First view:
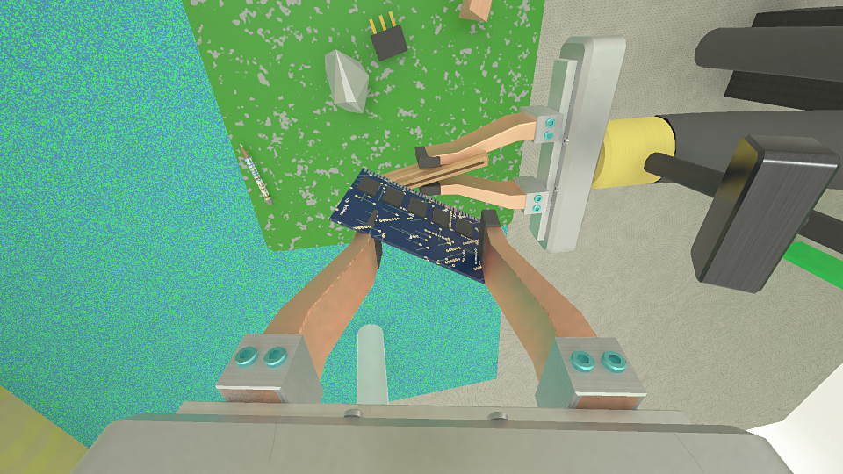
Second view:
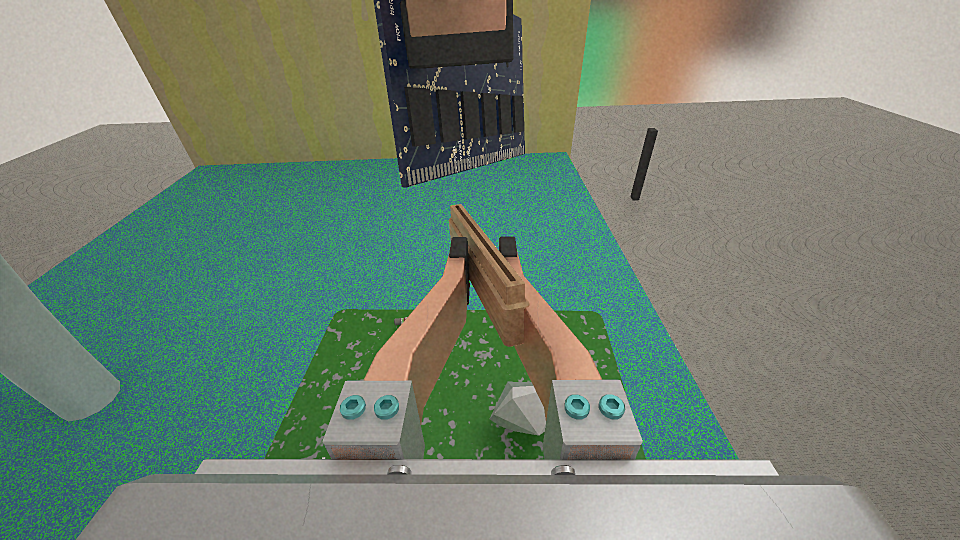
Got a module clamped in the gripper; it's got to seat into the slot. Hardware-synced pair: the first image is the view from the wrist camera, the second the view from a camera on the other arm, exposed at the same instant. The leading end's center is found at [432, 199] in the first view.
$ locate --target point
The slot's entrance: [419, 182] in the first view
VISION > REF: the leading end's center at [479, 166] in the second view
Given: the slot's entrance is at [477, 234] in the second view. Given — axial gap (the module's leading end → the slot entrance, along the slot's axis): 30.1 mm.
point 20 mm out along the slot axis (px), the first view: [418, 196]
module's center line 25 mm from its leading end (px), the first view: [428, 222]
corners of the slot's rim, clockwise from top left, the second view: [455, 206], [458, 206], [514, 278], [508, 279]
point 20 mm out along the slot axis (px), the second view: [474, 187]
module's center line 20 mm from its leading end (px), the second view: [475, 106]
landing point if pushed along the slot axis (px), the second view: [484, 242]
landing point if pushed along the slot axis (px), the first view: [433, 177]
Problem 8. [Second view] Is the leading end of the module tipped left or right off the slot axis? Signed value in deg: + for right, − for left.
1
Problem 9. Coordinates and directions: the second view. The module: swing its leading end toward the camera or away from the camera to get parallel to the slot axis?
away
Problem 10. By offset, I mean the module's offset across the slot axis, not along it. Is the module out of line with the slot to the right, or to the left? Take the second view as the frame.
right
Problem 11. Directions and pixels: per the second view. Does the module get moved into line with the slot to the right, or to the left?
left
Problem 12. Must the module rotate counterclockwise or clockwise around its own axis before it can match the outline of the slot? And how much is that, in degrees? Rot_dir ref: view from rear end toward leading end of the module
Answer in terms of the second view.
counterclockwise, 43°
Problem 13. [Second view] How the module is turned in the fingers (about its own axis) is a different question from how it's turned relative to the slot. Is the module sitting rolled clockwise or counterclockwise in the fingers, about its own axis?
clockwise
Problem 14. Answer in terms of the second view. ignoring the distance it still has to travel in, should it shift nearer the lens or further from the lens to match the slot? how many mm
further from the lens, 9.4 mm
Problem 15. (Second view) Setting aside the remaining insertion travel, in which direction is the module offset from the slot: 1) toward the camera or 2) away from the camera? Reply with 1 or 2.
1
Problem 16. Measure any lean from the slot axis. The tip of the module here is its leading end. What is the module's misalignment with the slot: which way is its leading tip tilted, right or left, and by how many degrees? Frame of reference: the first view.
Right, 5 degrees
